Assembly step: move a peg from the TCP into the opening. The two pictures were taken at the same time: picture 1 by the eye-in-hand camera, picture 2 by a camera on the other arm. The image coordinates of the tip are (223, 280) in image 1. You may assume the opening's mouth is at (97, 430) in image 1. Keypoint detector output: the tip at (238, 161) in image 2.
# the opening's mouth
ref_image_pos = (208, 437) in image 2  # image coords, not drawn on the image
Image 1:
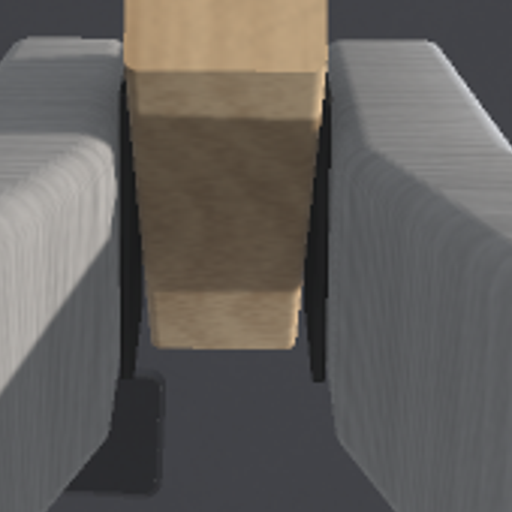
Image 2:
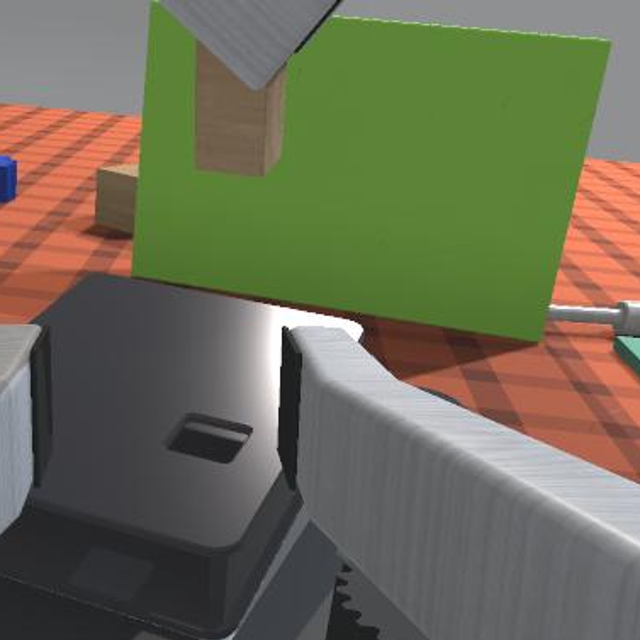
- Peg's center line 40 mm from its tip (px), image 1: (225, 80)
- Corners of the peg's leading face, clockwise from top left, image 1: (153, 212), (295, 214), (295, 349), (150, 348)
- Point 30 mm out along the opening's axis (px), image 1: (96, 346)
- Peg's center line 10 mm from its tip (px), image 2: (240, 101)
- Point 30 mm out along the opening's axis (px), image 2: (214, 288)
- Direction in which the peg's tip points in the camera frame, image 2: [0.02, 0.83, 0.56]
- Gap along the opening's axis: 49.0 mm
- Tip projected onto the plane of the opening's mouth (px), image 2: (225, 409)
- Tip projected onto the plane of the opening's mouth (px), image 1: (198, 430)
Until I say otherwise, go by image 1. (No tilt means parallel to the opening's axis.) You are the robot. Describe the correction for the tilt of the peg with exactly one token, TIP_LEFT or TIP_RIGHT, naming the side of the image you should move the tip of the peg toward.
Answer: TIP_LEFT
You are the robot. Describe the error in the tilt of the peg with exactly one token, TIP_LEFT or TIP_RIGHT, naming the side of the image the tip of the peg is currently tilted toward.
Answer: TIP_RIGHT
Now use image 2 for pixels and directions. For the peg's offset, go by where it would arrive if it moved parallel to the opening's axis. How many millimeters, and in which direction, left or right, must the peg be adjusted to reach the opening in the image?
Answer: 3.0 mm, left
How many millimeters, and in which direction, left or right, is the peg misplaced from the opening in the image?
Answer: 3.0 mm, right
